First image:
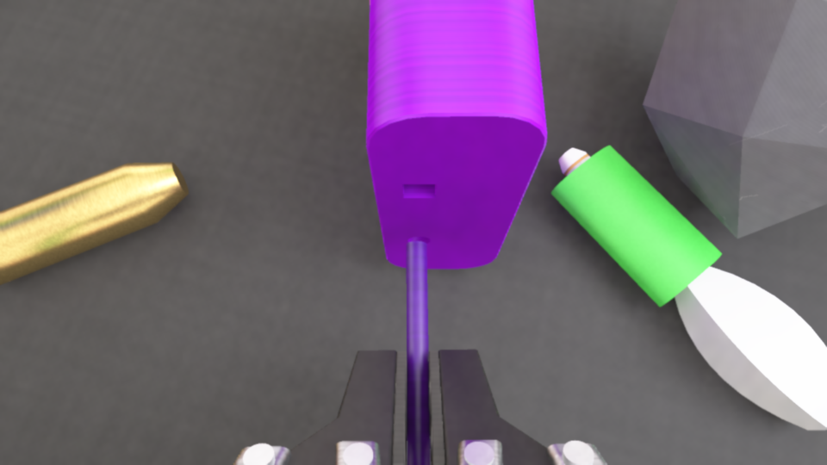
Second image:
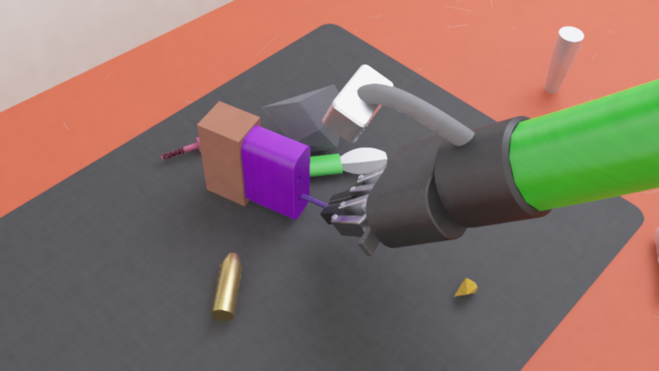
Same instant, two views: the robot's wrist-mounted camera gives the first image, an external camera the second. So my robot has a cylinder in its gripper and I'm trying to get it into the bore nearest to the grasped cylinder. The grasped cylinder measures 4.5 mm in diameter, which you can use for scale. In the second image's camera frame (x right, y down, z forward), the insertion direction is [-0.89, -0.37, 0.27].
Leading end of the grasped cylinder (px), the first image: (416, 244)
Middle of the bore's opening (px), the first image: (419, 240)
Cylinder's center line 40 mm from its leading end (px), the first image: (418, 439)
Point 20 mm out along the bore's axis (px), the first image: (420, 324)
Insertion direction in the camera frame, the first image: [-0.01, -0.94, 0.35]
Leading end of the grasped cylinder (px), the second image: (302, 196)
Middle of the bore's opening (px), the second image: (298, 200)
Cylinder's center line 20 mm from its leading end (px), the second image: (323, 204)
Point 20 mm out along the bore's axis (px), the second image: (319, 208)
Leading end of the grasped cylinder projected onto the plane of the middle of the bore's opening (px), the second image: (298, 194)
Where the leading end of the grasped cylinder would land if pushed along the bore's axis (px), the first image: (416, 227)

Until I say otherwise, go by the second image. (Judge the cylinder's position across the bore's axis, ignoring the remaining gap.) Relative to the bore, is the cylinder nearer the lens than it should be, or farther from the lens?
Nearer

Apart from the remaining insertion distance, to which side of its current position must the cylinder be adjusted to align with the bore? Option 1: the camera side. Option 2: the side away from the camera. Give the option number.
2

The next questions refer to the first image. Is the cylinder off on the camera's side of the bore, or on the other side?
the camera's side
